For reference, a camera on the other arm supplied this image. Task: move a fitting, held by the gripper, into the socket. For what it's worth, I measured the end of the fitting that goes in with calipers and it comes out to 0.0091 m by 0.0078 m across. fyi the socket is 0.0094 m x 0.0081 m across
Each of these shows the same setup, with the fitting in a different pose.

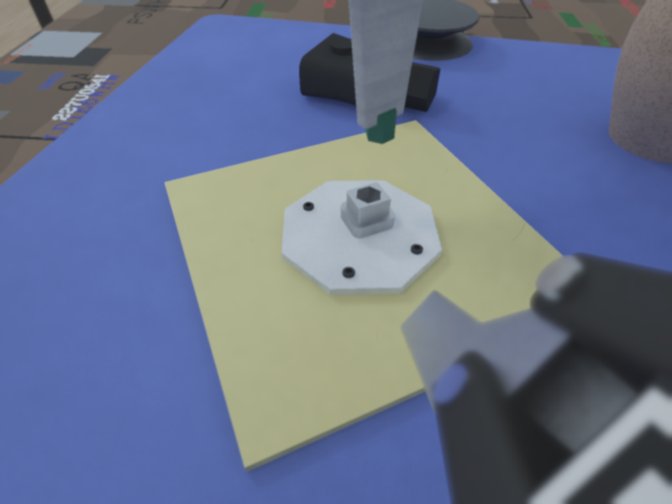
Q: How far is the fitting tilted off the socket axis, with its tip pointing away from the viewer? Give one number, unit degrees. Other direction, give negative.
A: 1

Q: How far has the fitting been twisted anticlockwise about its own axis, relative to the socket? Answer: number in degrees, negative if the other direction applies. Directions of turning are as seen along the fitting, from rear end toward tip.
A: 12

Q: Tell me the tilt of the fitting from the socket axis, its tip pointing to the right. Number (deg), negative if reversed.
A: 1

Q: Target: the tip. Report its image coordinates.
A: (379, 136)

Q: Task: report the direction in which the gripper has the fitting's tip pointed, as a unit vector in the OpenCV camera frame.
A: [0.03, 0.68, 0.74]

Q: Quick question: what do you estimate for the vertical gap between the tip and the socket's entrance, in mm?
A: 24.9 mm

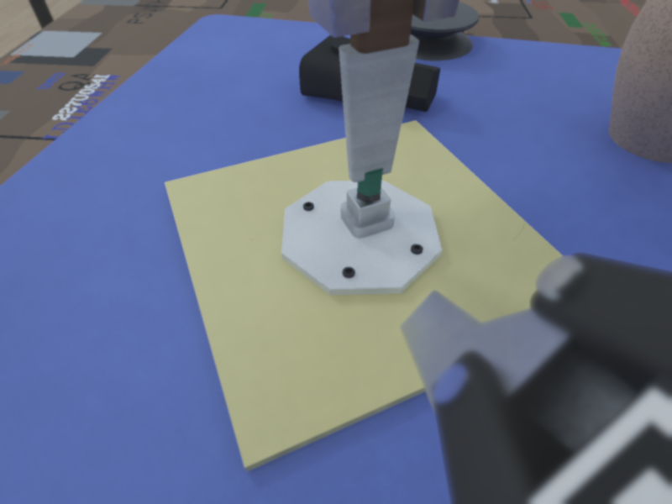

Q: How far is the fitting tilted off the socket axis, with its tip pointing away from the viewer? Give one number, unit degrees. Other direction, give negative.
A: 0

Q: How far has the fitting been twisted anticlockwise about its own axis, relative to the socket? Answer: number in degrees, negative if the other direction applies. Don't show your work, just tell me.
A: 0

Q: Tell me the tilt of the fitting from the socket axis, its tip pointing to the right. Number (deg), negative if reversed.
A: 0

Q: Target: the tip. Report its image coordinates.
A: (369, 188)

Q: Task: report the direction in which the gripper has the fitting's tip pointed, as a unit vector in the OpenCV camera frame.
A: [0.00, 0.68, 0.73]

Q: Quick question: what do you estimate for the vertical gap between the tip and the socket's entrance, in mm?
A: 2.7 mm
